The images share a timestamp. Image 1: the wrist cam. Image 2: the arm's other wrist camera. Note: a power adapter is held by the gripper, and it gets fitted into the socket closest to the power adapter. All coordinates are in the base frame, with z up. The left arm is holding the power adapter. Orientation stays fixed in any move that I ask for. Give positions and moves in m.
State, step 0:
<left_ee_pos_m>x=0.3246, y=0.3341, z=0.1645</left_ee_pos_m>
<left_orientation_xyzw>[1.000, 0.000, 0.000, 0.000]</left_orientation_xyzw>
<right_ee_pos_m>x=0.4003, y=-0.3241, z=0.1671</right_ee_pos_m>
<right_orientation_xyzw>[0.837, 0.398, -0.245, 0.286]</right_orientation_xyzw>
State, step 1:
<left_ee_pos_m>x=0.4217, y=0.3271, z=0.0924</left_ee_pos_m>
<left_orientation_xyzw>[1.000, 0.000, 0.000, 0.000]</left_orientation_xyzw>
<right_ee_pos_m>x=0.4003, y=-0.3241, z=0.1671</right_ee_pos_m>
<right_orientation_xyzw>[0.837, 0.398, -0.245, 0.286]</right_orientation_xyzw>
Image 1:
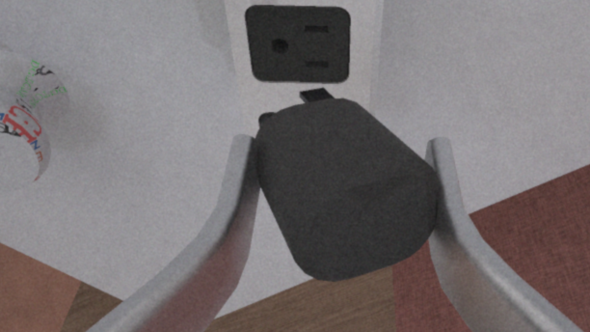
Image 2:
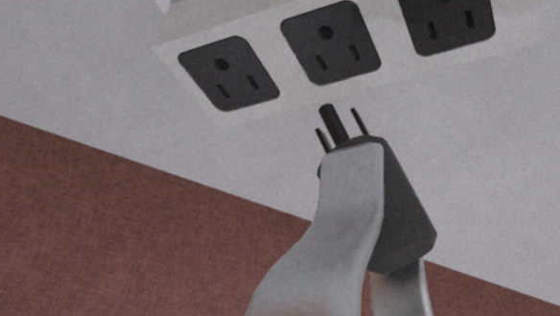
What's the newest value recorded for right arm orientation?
[0.837, 0.398, -0.245, 0.286]
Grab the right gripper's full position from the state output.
x=0.4003, y=-0.3241, z=0.1671
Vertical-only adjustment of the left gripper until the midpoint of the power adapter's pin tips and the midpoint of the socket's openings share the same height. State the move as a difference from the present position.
x=0.0000, y=0.0000, z=-0.0332
